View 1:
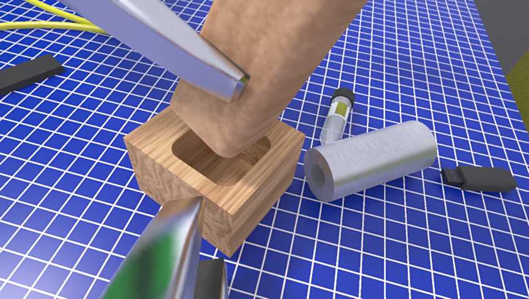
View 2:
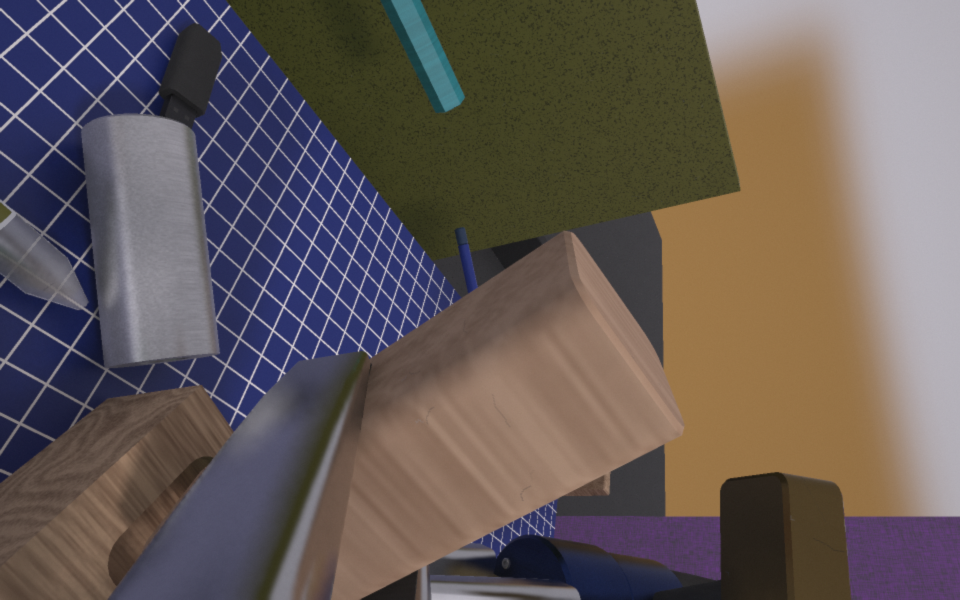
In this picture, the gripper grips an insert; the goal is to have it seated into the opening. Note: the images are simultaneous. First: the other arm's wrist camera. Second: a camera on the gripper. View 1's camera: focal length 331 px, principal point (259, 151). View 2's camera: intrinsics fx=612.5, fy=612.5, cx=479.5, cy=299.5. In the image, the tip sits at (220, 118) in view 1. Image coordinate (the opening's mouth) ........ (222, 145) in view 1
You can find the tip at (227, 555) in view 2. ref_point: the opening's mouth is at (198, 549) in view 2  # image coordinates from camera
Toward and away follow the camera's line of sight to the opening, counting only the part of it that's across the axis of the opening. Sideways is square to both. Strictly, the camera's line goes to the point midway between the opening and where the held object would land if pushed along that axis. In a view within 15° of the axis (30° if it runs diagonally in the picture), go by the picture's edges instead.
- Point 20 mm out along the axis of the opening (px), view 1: (222, 118)
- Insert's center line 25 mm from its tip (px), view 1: (242, 82)
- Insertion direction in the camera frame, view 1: [-0.09, 0.65, 0.76]
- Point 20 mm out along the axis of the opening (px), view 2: (245, 551)
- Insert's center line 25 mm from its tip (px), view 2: (291, 517)
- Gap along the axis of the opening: 16.9 mm
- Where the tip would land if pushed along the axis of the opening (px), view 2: (187, 553)
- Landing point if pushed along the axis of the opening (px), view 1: (220, 140)

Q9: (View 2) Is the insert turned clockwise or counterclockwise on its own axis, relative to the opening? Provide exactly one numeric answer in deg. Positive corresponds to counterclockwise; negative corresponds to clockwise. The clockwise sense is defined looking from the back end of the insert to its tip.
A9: -1

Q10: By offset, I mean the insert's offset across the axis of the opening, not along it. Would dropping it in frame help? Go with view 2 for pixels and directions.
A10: No

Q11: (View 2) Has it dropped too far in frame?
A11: Yes

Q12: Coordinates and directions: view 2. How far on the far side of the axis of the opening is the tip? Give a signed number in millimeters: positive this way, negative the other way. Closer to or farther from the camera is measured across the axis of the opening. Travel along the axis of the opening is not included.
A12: -3.3

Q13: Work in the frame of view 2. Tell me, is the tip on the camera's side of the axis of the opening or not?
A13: Yes

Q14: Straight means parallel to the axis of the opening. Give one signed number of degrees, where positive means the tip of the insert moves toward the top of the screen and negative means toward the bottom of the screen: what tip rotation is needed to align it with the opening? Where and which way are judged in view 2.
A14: 23

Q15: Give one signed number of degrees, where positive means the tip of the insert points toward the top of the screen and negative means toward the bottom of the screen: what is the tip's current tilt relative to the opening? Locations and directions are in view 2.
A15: -23

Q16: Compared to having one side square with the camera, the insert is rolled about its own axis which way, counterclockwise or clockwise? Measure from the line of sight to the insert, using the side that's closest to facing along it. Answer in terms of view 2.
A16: Counterclockwise
